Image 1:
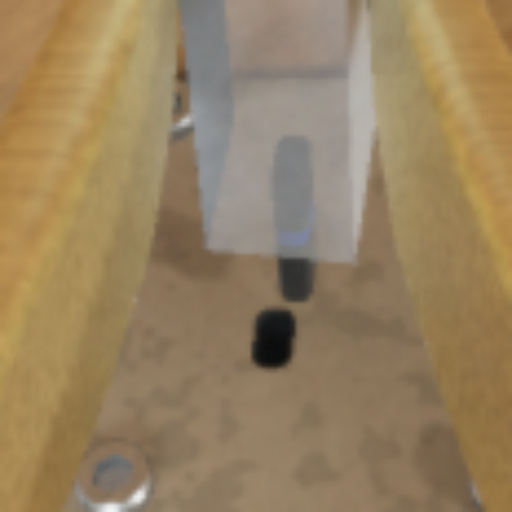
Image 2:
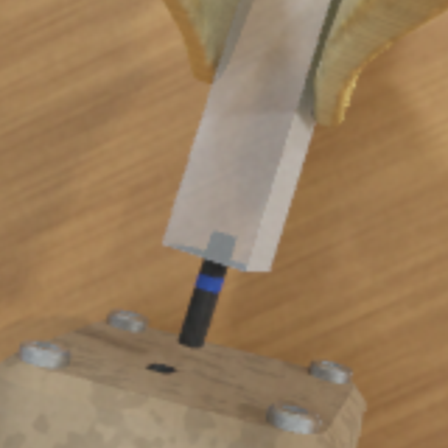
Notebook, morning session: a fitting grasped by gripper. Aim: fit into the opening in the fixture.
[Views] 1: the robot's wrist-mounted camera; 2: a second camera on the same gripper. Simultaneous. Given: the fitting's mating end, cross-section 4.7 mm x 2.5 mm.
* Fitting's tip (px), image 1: (298, 277)
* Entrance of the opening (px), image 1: (273, 338)
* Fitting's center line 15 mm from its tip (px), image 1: (290, 148)
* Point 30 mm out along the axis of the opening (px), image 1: (214, 84)
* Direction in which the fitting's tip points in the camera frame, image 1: [0.05, 0.77, 0.63]
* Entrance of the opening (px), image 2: (161, 368)
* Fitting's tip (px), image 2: (190, 344)
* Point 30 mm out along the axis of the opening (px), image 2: (217, 116)
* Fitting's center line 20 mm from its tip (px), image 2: (240, 183)
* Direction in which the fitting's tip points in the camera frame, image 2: [-0.30, 0.95, -0.07]
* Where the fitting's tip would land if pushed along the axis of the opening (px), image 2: (184, 368)
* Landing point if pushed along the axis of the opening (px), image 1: (303, 299)
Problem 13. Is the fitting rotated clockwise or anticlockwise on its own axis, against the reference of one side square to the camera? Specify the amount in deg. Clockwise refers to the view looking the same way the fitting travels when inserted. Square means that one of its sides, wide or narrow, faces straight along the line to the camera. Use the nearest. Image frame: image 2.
Hard to tell from this view: probably between 31° clockwise and 3° anticlockwise. I'd look again from closer, or from another side.
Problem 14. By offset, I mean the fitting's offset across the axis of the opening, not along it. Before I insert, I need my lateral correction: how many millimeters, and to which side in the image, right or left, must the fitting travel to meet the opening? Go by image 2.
3 mm, left
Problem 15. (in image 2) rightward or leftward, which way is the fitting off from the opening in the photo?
rightward
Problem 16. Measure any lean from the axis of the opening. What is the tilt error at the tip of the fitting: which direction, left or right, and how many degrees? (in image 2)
Left, 5°
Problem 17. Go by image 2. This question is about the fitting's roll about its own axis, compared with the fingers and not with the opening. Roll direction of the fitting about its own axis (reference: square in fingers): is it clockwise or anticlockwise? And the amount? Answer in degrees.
8° clockwise
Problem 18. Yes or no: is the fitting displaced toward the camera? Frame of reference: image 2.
No
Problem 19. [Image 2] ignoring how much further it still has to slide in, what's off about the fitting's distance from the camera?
it's too far
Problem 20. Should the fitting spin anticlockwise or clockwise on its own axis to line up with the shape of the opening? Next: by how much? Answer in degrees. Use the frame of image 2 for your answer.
4° anticlockwise
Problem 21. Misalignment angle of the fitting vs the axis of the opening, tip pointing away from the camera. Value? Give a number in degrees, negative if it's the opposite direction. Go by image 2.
-2
